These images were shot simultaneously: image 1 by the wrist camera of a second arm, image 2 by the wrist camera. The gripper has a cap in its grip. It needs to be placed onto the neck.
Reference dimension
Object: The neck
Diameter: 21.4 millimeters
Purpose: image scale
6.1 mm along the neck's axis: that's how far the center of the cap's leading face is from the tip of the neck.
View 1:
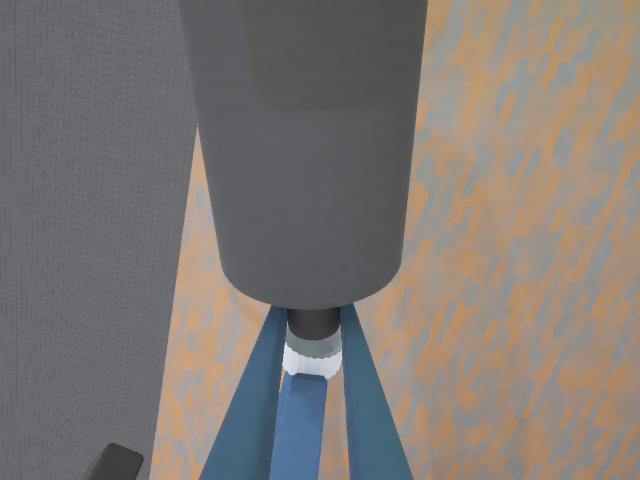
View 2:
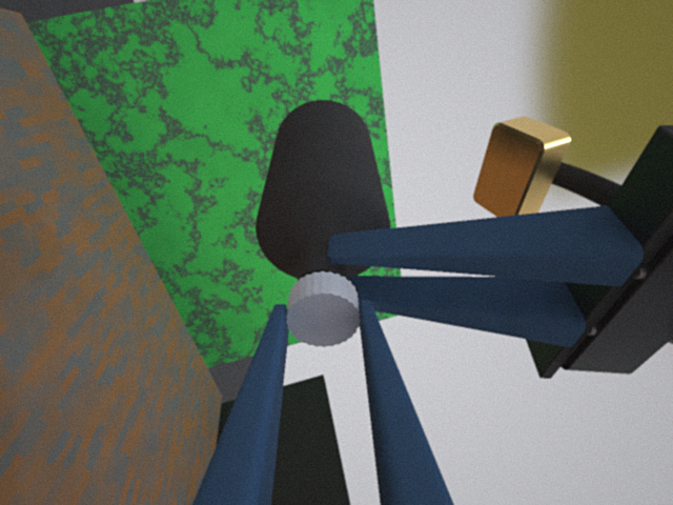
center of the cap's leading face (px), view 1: [314, 334]
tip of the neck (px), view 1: [314, 322]
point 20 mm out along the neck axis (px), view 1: [315, 359]
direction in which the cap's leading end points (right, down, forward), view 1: [0.15, -0.90, -0.41]
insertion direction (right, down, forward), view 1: [-0.02, -0.91, -0.42]
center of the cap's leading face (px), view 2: [323, 299]
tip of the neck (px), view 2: [323, 287]
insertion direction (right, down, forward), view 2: [-0.03, -0.68, 0.73]
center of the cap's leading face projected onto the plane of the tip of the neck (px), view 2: [323, 287]
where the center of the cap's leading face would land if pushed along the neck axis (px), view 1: [313, 322]
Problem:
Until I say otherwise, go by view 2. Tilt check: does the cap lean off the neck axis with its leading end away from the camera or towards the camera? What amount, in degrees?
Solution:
9.6° away
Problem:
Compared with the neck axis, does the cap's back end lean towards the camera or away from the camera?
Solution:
towards
